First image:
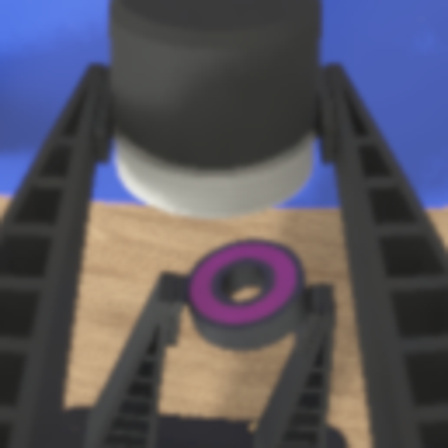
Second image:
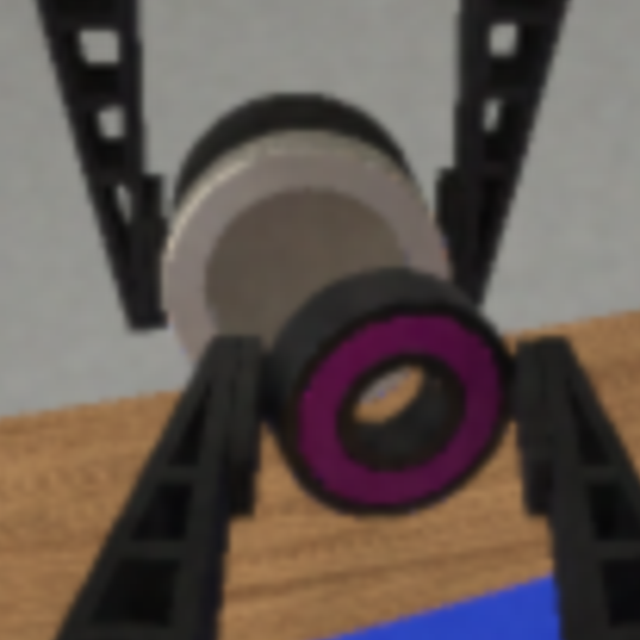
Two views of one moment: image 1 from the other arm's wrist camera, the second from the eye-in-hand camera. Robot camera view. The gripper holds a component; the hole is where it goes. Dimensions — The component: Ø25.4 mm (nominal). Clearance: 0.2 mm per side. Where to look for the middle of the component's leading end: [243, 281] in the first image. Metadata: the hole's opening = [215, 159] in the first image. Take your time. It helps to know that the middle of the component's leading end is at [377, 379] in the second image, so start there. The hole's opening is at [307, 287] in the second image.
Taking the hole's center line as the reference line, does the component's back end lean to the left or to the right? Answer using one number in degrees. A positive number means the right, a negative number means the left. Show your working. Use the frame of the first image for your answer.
Leading end at [243, 281]
10 mm back along its center line: [252, 312]
If it were straight, that would be at [242, 315]
The difference has a component of 10.4 px to the right
At about 4.76 px/mm, that's 10.4 / 4.76 = 2.2 mm
Its back end leans asin(2.2 / 10) = 13° that way, so its leading end points to the left
So: 13
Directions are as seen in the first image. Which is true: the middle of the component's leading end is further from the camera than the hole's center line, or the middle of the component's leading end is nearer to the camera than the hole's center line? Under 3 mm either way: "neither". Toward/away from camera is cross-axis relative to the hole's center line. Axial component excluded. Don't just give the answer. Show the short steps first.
The first image: leading end at [243, 281], hole at [215, 159]
The second image: leading end at [377, 379], hole at [307, 287]
Let g be the gap along the axis, d the offset away from the first image's camera, and s the offset to the right in the first image
s ≈ 5.6 mm
In the first image it looks 25.3 mm out along the axis: 0.83 g - 0.56 d + 0.01 s = 25.3
In the second image it looks 10.6 mm out along the axis: 0.35 g + 0.93 d + 0.11 s = 10.6
Solving: g = 30.0 mm, d = -0.6 mm
So: neither
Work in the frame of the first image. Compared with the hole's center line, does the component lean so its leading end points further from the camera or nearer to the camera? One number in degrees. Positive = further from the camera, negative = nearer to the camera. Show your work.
Leading end at [243, 281]
10 mm back along its center line: [252, 312]
If it were straight, that would be at [242, 315]
The difference has a component of 2.4 px further from the camera
At about 3.3 px/mm, that's 2.4 / 3.3 = 0.7 mm
Its back end leans asin(0.7 / 10) = 4° that way, so its leading end points nearer to the camera
So: -4
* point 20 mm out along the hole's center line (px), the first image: [215, 242]
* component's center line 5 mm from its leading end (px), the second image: [393, 401]
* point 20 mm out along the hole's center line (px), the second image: [317, 350]
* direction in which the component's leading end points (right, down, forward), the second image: [-0.34, -0.35, 0.87]
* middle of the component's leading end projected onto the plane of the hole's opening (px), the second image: [352, 280]
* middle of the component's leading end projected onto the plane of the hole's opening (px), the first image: [246, 161]
